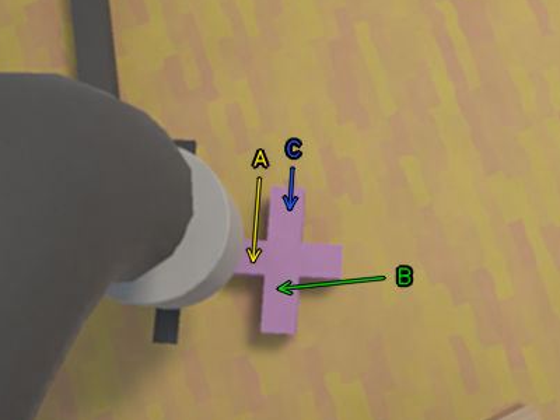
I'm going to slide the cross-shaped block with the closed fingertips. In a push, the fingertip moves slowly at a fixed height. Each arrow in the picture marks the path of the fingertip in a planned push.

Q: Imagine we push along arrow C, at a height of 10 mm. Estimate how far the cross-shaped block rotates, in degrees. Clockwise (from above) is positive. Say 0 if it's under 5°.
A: 0
